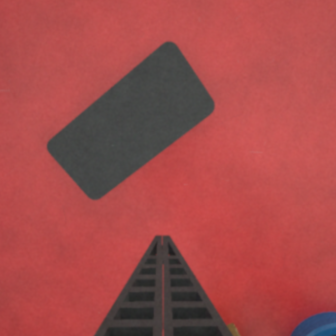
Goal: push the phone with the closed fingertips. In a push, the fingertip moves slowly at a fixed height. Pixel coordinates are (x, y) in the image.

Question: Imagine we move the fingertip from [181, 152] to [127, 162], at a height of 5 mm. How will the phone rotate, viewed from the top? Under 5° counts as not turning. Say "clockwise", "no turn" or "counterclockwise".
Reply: clockwise

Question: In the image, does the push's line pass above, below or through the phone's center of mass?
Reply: Below it

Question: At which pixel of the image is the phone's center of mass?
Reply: [129, 127]

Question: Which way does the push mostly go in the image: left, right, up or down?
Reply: left
